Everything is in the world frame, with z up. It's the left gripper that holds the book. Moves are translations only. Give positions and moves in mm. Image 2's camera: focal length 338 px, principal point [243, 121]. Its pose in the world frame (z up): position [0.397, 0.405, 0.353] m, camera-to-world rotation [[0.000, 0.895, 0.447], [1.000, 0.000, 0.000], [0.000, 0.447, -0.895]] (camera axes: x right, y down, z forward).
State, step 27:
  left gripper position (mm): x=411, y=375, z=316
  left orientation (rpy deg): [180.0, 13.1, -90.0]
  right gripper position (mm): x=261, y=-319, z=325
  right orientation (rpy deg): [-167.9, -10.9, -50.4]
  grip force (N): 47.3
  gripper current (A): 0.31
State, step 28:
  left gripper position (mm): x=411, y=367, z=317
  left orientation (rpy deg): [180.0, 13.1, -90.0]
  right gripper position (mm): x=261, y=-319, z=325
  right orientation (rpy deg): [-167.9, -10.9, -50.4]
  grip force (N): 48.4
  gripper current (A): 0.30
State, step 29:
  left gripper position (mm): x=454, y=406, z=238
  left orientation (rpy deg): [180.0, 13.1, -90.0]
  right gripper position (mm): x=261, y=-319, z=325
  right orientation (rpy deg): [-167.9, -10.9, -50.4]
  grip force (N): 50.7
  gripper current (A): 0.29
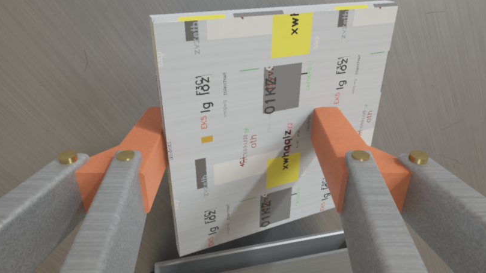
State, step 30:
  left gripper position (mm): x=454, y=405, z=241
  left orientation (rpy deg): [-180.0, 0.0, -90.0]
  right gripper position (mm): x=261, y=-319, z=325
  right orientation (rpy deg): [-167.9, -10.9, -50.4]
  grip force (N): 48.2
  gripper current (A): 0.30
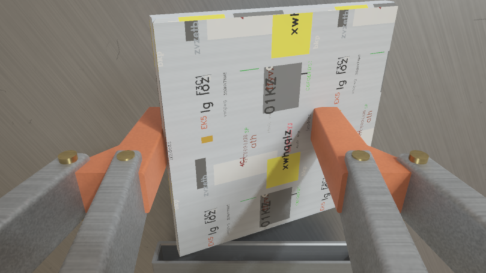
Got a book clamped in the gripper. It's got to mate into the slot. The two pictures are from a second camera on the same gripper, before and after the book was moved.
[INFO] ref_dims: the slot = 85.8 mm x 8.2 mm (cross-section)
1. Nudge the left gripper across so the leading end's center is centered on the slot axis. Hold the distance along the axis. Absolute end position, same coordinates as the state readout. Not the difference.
x=454, y=398, z=247
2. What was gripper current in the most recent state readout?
0.30 A
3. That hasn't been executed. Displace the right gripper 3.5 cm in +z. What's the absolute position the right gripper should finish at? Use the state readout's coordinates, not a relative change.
x=261, y=-319, z=360
